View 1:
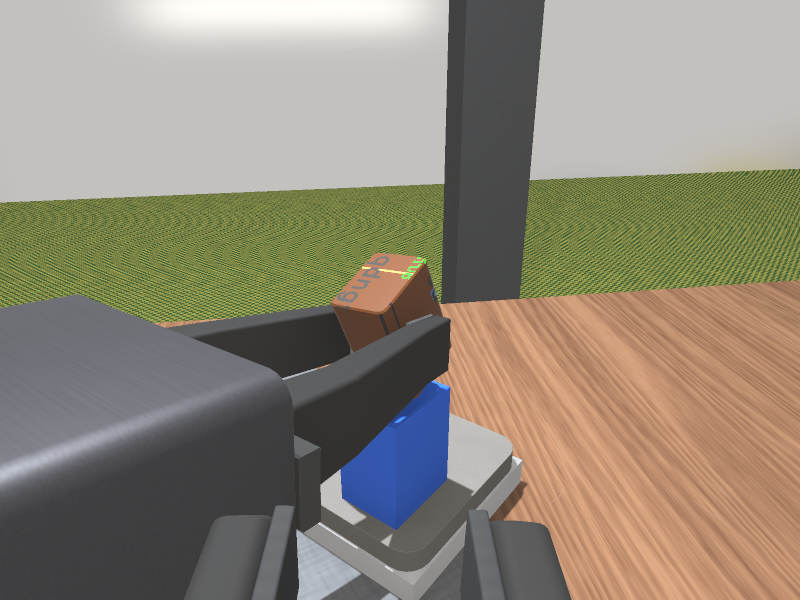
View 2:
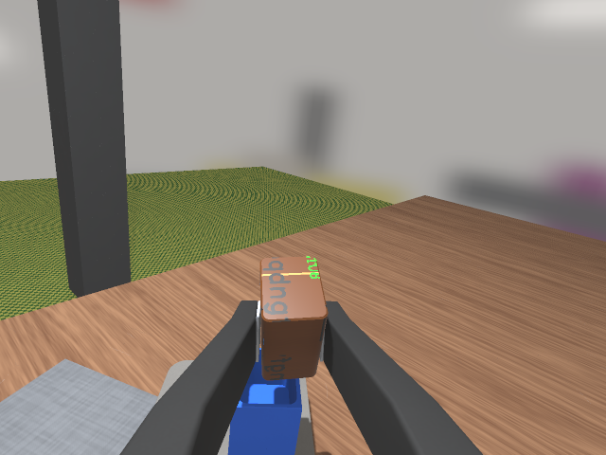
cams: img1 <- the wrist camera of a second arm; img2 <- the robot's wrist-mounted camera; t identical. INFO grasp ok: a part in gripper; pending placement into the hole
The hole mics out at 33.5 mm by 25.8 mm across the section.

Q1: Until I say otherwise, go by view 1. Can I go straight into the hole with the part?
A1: No. Swing the part's top 15 deg right and 13 deg away from the camera, pivoting on its lower end. Roll it 4 deg clockwise, as seen from its top. Shift the part 6 mm left and 4 mm away from the camera. Then guide it straight in.
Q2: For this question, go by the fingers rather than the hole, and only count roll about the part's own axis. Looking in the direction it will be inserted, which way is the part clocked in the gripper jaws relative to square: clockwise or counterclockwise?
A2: Counterclockwise
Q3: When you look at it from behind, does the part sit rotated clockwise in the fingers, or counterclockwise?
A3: counterclockwise
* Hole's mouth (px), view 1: [394, 394]
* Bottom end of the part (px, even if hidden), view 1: [410, 365]
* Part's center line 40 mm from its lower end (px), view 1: [380, 285]
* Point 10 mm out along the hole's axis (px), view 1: [394, 373]
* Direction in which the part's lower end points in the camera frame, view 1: [0.28, 0.77, 0.57]
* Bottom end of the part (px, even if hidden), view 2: [287, 346]
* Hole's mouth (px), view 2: [268, 374]
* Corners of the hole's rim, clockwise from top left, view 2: [243, 348], [293, 351], [297, 404], [236, 402]
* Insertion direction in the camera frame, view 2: [-0.13, 0.94, 0.33]
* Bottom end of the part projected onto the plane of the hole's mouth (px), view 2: [283, 373]
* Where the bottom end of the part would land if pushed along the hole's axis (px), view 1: [410, 399]
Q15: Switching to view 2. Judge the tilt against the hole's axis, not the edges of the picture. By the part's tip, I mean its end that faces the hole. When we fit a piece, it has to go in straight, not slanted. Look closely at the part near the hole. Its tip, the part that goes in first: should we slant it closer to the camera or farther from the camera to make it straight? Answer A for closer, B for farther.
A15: A
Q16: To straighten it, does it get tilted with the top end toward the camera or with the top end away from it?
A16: Top away
